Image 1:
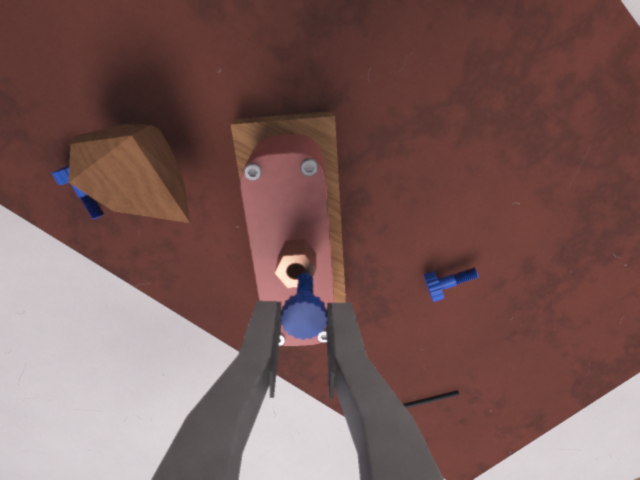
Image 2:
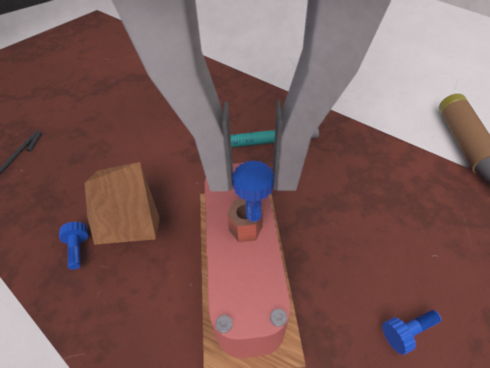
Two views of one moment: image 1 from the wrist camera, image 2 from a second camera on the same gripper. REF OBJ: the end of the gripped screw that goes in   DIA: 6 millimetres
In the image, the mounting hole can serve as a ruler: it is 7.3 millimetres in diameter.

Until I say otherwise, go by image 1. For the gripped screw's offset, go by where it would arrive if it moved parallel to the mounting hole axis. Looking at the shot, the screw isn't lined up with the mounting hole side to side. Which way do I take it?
Left

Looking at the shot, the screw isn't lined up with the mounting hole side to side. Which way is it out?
Right

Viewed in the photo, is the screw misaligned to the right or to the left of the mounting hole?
Right

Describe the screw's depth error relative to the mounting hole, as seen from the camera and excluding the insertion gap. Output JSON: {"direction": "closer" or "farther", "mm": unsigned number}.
{"direction": "farther", "mm": 2.6}

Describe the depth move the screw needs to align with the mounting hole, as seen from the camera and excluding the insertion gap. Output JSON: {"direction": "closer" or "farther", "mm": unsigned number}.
{"direction": "closer", "mm": 2.6}
